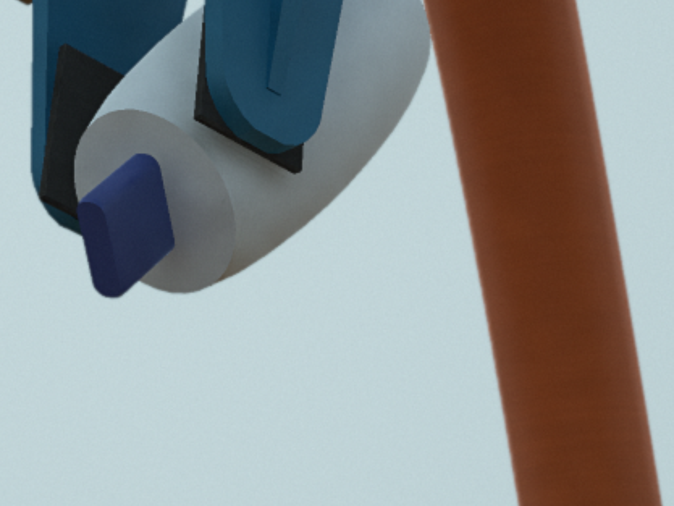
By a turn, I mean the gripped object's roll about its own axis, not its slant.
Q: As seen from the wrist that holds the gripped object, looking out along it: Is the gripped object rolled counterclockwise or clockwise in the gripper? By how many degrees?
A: counterclockwise, 28°

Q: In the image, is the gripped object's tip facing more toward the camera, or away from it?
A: toward
